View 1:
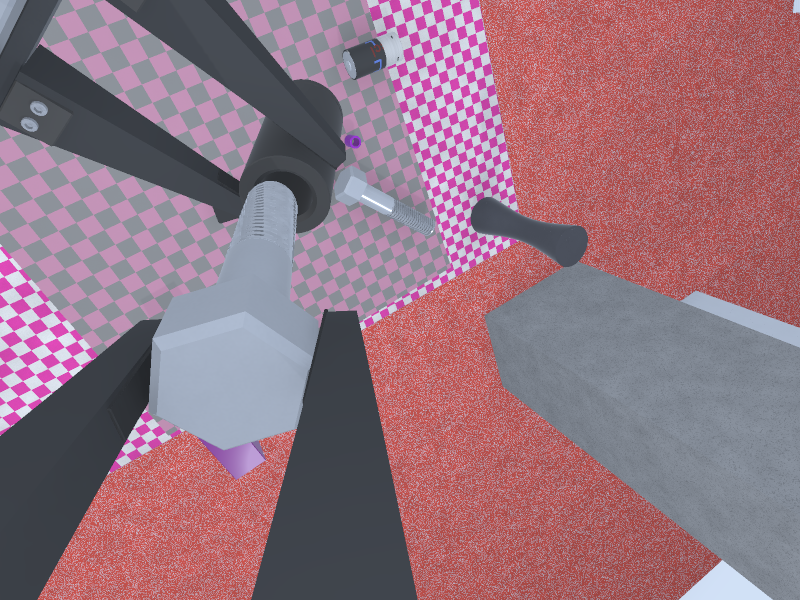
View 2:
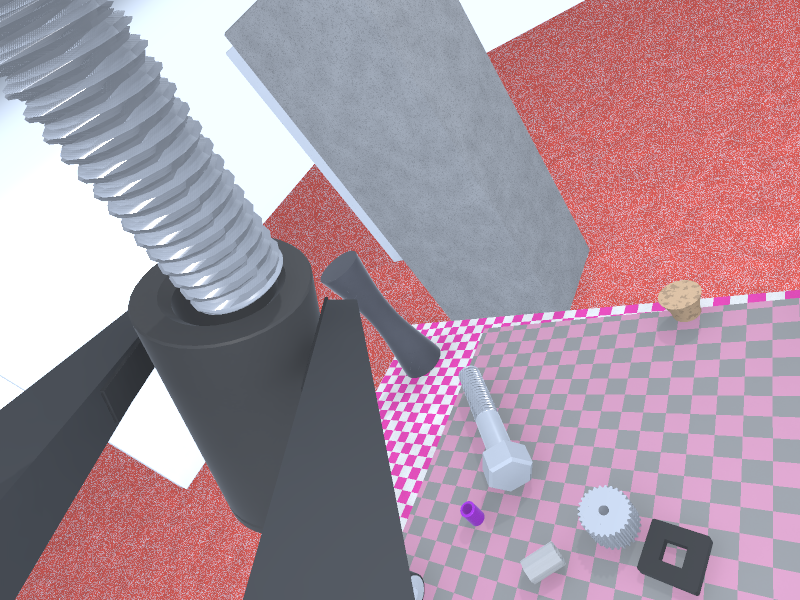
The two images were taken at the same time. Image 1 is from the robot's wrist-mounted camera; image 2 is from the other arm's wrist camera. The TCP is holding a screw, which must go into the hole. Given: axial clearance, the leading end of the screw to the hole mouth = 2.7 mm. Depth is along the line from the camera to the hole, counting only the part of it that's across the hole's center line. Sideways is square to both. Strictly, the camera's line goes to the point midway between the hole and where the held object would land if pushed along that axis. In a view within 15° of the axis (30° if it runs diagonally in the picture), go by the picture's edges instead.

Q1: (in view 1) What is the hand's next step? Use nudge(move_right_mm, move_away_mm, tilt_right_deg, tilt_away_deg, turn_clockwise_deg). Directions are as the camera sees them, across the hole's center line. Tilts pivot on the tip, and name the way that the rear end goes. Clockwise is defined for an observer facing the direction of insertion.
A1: nudge(4.0, -3.3, -2, 17, 0)
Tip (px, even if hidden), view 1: (272,204)
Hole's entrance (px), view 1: (285,197)
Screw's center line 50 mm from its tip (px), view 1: (261,256)
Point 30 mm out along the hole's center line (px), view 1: (272,244)
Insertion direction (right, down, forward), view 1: [-0.02, -0.71, 0.70]
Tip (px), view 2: (239,278)
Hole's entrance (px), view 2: (222,283)
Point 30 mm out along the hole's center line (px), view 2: (173,138)
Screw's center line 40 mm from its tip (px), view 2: (87,79)
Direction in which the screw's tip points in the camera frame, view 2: [0.29, 0.65, 0.70]
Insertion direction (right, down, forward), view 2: [0.02, 0.75, 0.67]
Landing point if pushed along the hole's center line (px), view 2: (242,289)
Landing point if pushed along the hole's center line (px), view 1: (273,201)
